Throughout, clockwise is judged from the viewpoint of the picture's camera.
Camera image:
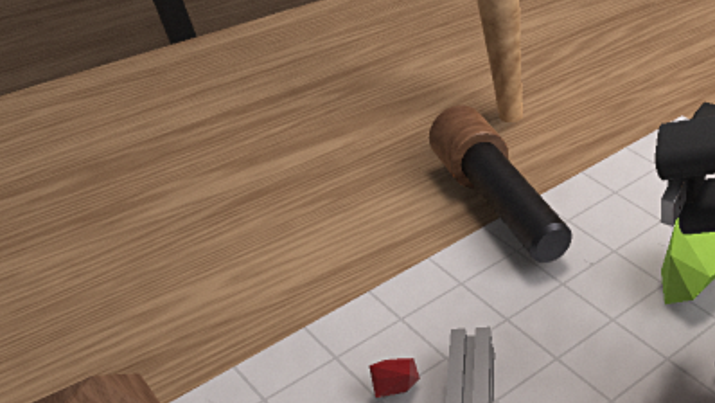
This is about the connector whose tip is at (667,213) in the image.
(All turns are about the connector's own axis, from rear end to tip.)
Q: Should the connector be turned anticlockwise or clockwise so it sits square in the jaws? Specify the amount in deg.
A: Anticlockwise, 16°
